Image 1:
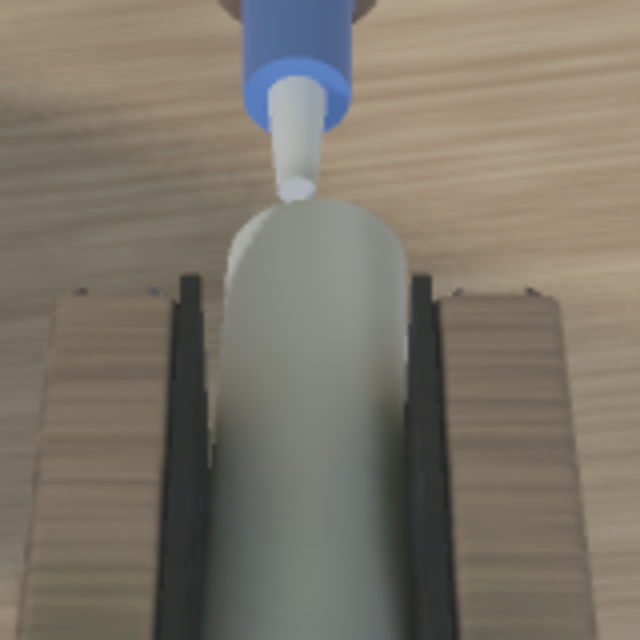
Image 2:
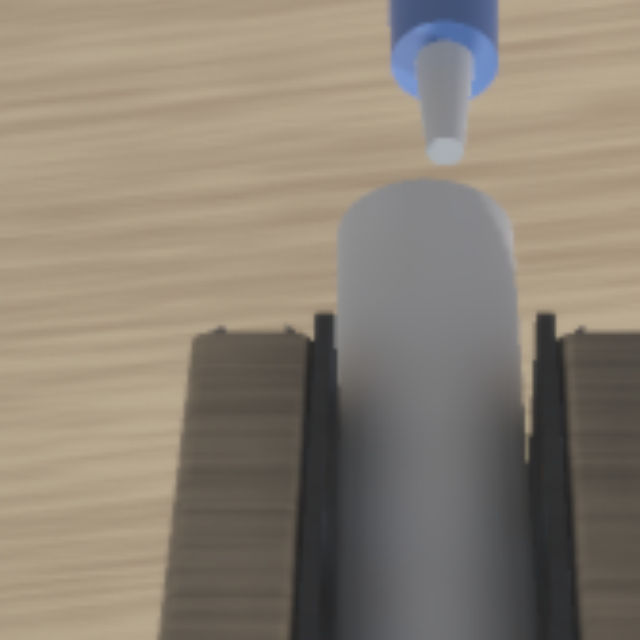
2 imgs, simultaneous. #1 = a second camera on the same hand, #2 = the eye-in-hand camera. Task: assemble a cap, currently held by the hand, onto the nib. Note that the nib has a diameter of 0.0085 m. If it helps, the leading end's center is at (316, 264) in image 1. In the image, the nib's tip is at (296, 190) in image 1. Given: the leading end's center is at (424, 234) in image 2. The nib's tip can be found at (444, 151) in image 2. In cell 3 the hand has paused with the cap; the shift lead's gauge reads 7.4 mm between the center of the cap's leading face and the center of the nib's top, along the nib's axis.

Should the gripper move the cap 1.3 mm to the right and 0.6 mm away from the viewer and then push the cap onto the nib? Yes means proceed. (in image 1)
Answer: No. That move goes the wrong way. Tilt the cap's rear end 5° away from the viewer, pivoting on its leading end. Move the cap 1.3 mm to the left and 0.6 mm away from the viewer. Then guide it straight on.
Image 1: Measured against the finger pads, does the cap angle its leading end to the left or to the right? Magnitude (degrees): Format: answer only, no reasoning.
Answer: right, 1°
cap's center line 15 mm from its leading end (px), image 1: (311, 429)
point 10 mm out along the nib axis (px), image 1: (296, 299)
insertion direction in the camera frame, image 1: [0.00, -0.71, 0.70]
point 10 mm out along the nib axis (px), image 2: (445, 255)
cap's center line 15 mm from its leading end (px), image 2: (430, 422)
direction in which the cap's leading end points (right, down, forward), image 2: [-0.03, -0.77, 0.63]
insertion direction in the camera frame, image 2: [0.00, -0.71, 0.70]
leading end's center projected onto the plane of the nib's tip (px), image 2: (425, 157)
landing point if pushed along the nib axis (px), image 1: (316, 184)
